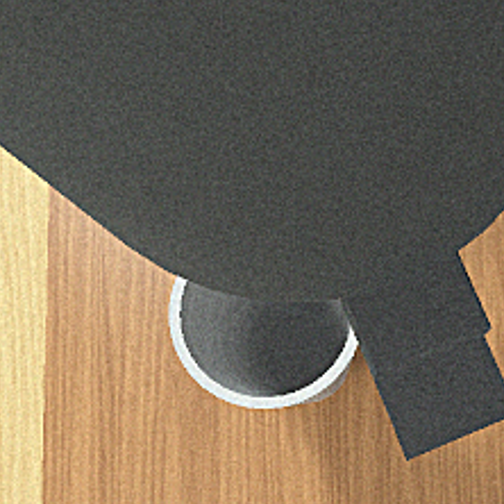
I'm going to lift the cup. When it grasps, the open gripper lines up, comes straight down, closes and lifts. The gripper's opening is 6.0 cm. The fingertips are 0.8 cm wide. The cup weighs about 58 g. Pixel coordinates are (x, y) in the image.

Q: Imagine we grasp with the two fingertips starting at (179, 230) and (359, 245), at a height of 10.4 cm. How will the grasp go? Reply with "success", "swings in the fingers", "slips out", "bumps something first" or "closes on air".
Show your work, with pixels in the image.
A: Way in: clear.
The fingers overlap it by 0.4 cm from their tips.
They meet a corner or a slope.
That's too steep for friction to hold.
Answer: slips out
